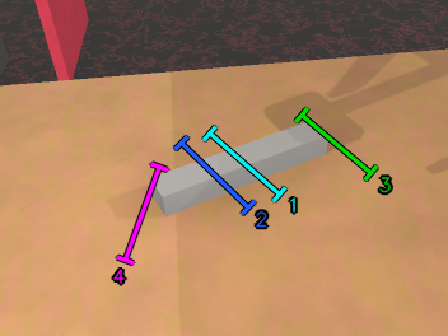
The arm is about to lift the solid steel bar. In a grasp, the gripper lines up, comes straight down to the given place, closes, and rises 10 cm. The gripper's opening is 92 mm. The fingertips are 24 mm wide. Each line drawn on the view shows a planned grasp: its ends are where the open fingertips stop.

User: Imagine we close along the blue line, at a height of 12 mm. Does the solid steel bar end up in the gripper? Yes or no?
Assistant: Yes
